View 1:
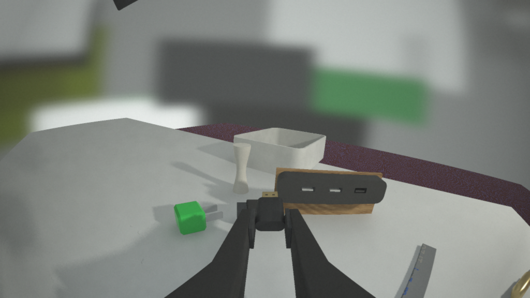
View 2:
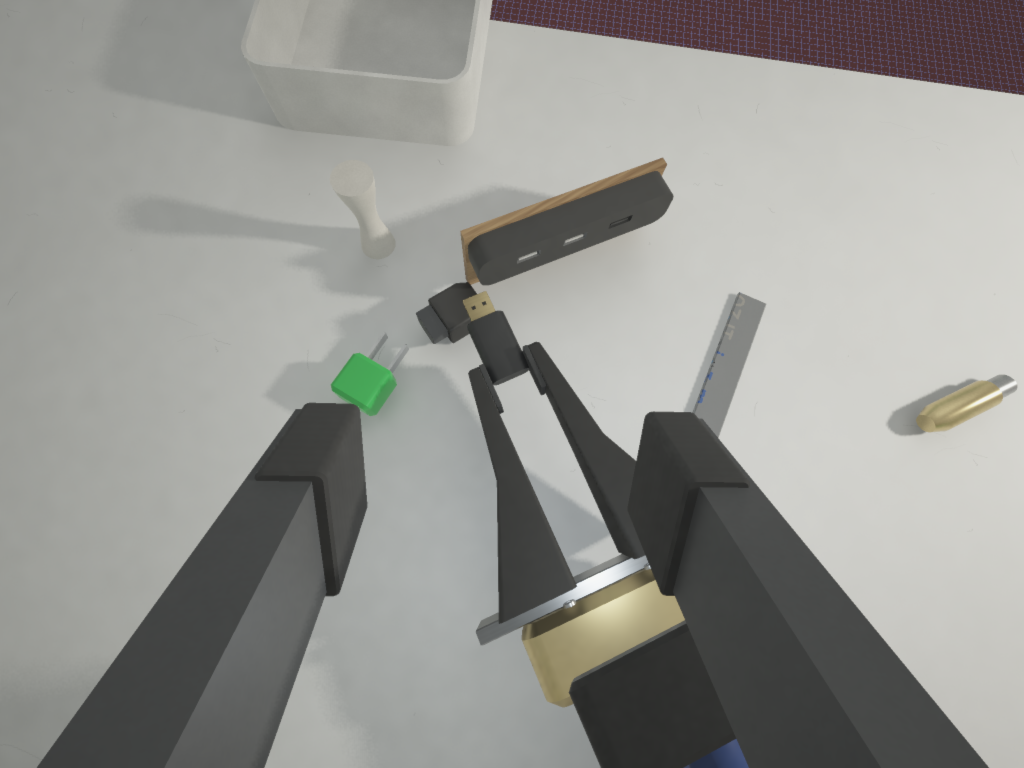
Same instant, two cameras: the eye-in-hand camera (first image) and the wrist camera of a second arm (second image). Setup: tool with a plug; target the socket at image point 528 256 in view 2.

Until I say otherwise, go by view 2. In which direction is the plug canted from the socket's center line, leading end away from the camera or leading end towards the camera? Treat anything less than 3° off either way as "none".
none
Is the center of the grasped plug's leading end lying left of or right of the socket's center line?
Left
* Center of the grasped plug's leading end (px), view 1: [270, 193]
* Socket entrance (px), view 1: [308, 189]
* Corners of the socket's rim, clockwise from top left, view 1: [301, 186], [315, 187], [314, 192], [300, 191]
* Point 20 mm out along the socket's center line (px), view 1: [312, 201]
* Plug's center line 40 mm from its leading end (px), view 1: [270, 223]
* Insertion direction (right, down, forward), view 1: [0.02, -0.25, 0.97]
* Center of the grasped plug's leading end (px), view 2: [474, 297]
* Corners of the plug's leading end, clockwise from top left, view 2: [462, 300], [486, 290], [486, 294], [463, 304]
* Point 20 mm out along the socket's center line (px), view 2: [546, 291]
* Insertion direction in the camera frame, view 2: [-0.41, -0.88, 0.25]
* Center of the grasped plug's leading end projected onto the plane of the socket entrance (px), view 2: [467, 281]
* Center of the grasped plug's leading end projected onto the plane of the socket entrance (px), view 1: [269, 189]
